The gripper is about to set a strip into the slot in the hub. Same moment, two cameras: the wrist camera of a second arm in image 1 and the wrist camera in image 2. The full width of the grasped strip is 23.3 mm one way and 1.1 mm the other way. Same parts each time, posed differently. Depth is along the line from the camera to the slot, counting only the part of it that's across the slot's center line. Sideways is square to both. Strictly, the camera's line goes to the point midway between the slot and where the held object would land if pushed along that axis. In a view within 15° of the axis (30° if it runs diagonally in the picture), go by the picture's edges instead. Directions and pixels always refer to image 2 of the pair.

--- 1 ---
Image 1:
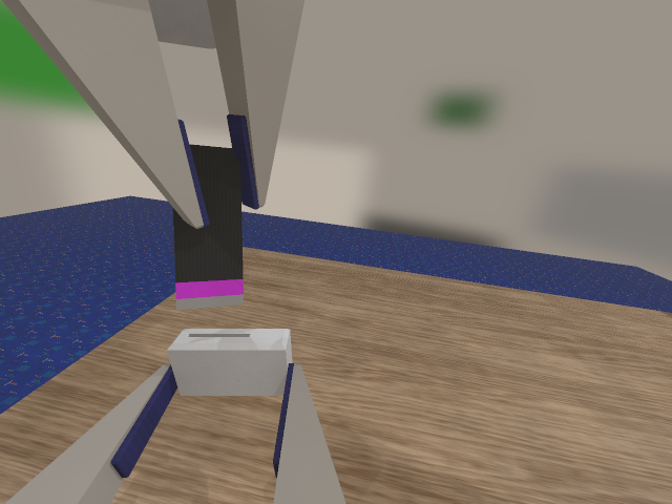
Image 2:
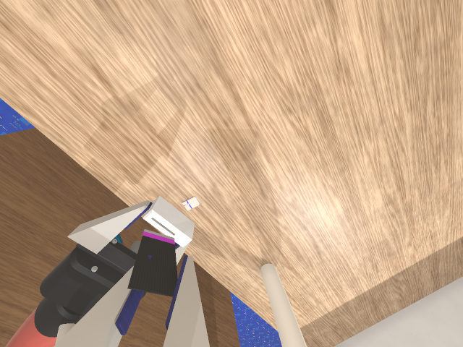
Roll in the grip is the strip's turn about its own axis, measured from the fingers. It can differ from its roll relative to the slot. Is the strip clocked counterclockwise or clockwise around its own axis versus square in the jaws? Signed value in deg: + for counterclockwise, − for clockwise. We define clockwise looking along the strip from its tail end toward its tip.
-27
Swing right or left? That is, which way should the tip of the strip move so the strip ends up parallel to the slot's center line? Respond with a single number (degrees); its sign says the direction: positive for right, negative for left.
7
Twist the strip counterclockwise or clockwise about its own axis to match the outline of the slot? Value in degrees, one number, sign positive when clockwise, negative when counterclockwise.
19
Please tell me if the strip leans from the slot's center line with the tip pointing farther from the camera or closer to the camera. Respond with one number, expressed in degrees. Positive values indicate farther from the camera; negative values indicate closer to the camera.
17
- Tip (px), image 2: (159, 234)
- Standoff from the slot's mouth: 12 mm

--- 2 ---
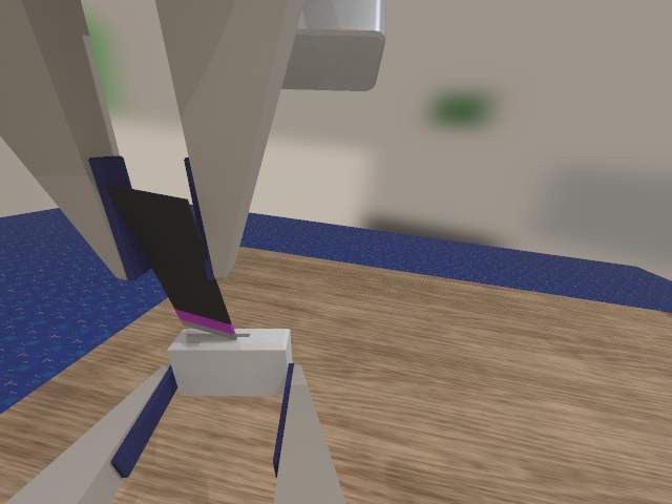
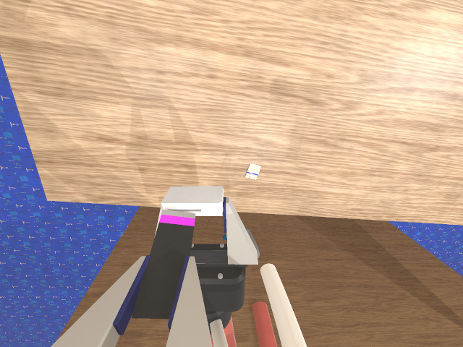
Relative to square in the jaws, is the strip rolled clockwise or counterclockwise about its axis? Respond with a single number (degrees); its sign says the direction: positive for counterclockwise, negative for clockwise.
-16
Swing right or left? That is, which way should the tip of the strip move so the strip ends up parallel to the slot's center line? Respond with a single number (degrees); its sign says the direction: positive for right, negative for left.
9
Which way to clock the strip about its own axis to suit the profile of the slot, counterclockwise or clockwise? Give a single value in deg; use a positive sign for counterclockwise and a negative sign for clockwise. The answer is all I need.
15
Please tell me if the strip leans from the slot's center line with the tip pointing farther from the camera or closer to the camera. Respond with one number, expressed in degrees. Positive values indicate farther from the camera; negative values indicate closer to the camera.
-15
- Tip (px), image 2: (179, 211)
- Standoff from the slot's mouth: 2 mm

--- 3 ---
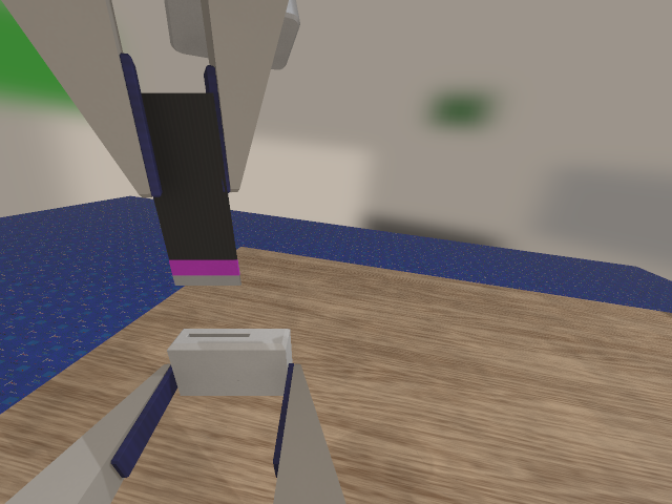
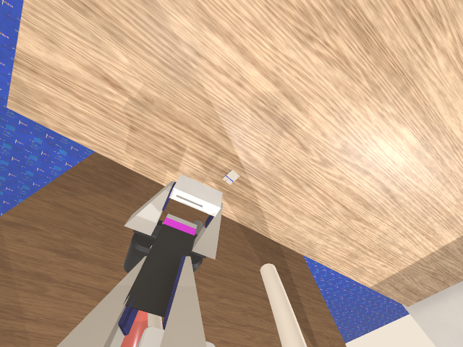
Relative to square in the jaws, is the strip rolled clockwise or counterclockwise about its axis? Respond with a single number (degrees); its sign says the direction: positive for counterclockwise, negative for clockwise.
-28
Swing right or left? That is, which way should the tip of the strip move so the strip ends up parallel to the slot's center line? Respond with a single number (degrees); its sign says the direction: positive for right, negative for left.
0
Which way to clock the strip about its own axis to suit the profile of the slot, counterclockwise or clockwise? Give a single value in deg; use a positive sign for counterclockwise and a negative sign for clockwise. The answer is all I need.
0
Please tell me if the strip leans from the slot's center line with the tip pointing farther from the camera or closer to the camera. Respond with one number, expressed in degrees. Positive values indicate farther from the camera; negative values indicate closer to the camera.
0
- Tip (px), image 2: (182, 219)
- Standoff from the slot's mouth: 22 mm
